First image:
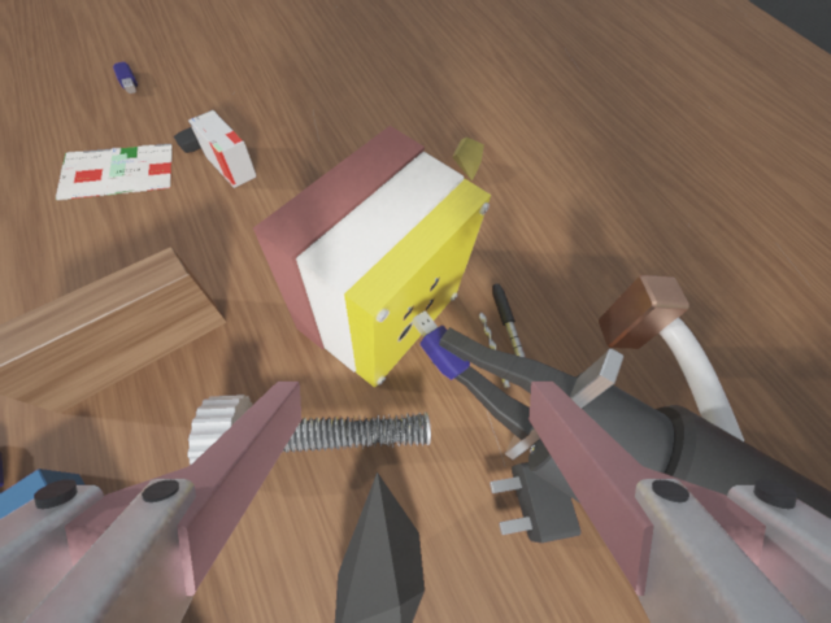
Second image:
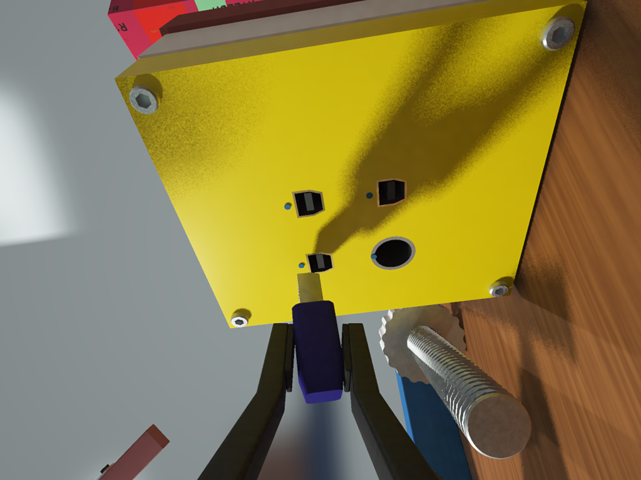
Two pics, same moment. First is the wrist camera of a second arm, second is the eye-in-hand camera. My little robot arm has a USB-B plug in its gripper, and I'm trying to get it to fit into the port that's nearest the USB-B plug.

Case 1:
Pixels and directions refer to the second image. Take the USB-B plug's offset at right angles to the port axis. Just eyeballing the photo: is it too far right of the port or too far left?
It's too far left.

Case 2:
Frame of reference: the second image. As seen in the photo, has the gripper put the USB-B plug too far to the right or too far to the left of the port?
It has put it too far to the left.

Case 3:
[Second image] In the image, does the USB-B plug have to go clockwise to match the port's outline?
No.

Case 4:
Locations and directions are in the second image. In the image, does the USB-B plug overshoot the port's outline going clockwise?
Yes.

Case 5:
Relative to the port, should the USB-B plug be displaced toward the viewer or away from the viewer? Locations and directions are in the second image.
Toward the viewer

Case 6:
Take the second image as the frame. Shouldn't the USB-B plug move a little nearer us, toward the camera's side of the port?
Yes

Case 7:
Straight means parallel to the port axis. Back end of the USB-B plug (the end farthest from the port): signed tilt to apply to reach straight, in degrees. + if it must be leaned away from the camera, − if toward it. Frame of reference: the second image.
-14°

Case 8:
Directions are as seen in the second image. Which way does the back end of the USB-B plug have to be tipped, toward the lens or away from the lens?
Toward the lens
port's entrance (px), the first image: x=408, y=313
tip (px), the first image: x=417, y=317
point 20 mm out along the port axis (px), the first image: x=436, y=334
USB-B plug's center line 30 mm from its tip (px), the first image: x=451, y=360
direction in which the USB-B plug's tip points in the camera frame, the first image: [-0.60, -0.76, 0.26]
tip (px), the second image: x=308, y=278
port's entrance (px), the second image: x=320, y=262
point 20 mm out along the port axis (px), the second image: x=323, y=307
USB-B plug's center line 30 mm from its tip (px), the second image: x=320, y=368
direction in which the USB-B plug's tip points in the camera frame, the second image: [-0.13, -0.80, 0.59]
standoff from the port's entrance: 6.5 mm
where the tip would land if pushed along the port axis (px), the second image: x=307, y=265
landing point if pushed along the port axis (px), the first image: x=408, y=310

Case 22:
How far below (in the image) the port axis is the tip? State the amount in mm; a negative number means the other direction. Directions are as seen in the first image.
-1.6

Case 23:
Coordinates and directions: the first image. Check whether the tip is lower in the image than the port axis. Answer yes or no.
no
